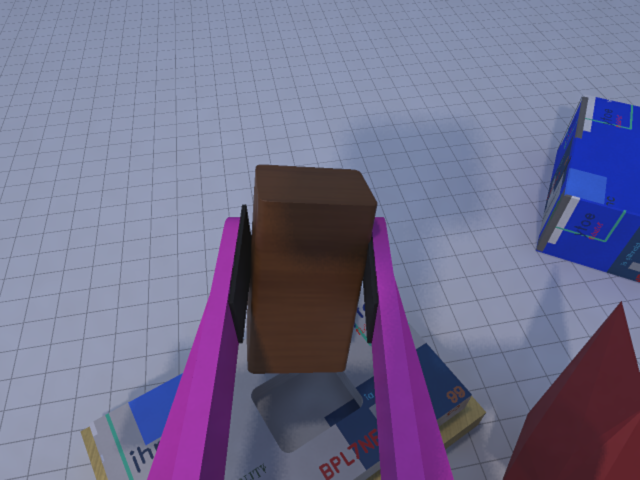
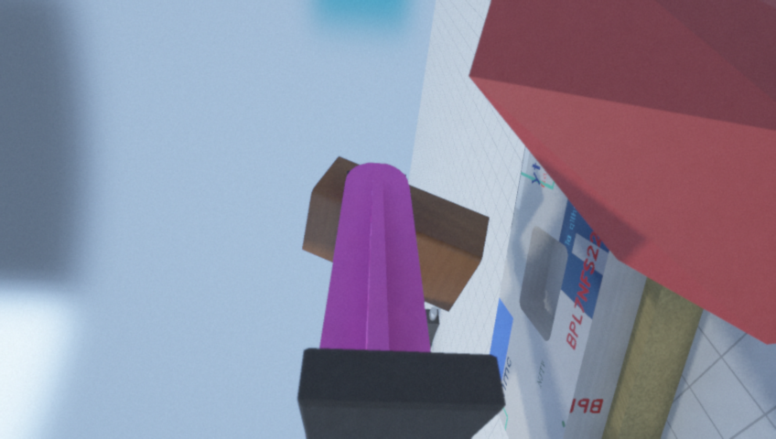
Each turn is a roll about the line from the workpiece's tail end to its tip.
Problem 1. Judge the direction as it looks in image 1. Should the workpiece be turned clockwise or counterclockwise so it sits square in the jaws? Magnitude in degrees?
8° clockwise
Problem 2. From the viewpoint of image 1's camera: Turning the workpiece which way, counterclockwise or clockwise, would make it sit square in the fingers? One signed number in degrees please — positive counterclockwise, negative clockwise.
-8
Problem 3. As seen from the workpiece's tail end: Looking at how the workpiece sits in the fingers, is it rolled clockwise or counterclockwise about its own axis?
counterclockwise
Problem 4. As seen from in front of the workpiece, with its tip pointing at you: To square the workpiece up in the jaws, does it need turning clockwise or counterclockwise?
counterclockwise
